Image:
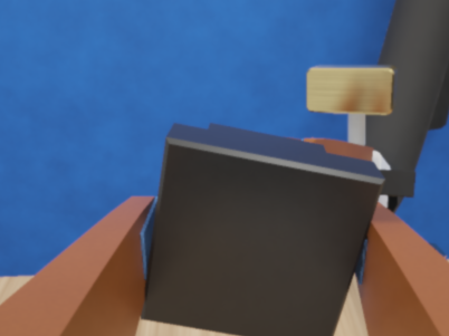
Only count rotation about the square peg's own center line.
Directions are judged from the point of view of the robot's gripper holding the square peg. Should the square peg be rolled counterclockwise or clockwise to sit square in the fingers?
Counterclockwise
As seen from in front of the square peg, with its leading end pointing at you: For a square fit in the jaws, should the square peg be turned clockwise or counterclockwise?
Clockwise
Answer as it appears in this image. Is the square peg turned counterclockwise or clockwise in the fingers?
Clockwise
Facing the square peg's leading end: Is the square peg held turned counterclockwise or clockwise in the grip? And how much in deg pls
11° counterclockwise
